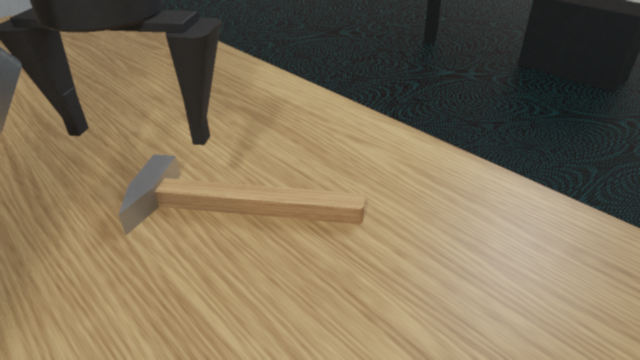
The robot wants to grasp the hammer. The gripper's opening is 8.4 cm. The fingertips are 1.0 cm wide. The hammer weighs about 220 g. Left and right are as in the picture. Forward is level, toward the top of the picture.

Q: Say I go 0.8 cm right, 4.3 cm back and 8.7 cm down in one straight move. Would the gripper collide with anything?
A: Yes
